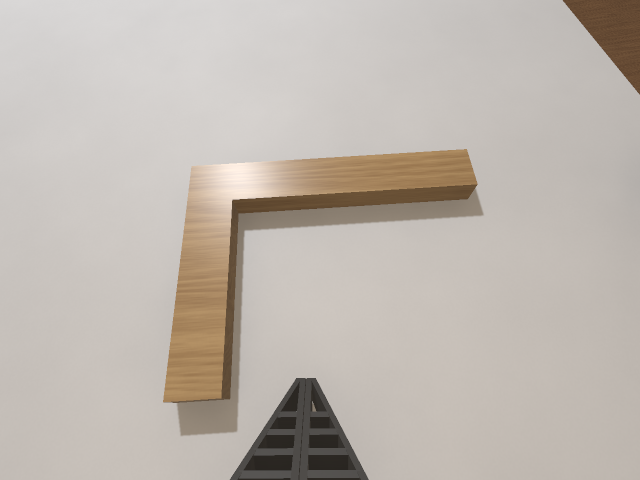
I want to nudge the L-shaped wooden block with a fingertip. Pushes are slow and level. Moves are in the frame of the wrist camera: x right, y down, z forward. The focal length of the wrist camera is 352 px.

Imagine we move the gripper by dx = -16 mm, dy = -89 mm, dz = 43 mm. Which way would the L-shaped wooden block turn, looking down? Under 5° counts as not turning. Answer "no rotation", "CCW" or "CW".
no rotation

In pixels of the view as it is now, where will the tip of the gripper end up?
(274, 154)

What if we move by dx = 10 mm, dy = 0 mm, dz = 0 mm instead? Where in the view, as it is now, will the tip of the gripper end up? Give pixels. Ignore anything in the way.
(337, 387)

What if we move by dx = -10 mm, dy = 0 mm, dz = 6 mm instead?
(277, 380)

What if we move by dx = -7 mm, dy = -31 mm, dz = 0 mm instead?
(284, 296)
